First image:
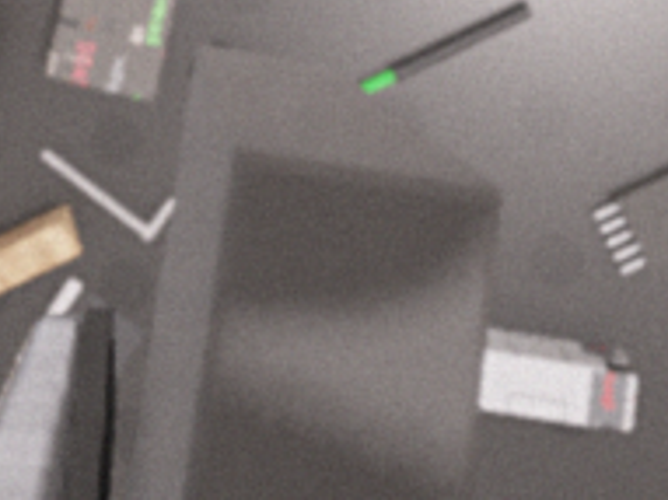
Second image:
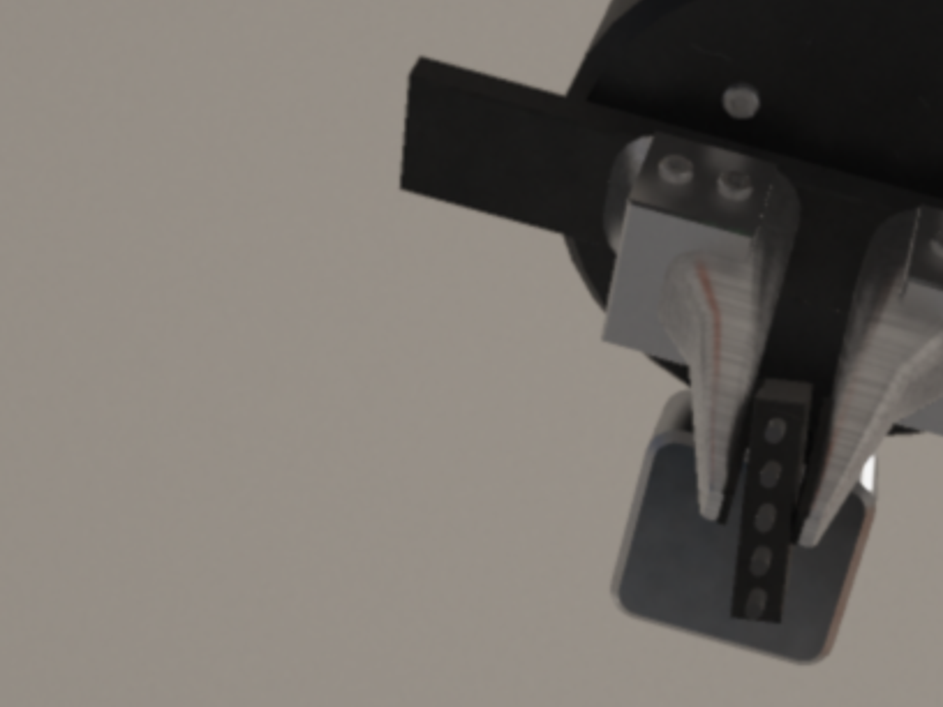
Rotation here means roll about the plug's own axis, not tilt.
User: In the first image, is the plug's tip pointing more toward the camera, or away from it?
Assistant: away

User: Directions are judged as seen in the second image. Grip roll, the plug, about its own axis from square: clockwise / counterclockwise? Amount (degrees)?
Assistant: 9° counterclockwise

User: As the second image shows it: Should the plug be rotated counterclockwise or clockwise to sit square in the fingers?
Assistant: clockwise
